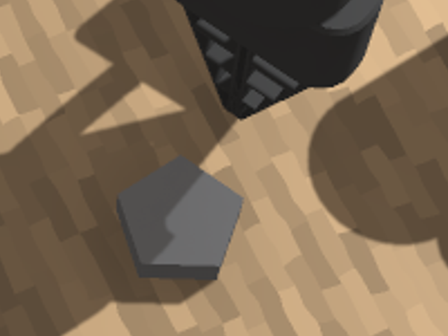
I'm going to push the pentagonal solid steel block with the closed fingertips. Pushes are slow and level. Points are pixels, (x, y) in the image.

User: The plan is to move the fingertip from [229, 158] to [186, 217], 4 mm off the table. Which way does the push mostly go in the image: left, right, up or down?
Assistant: down

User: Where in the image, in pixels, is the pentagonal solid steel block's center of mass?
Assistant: [179, 222]

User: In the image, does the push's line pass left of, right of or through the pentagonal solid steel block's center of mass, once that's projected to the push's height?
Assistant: Through it

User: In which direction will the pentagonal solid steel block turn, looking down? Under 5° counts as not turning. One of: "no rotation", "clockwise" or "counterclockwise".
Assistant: no rotation
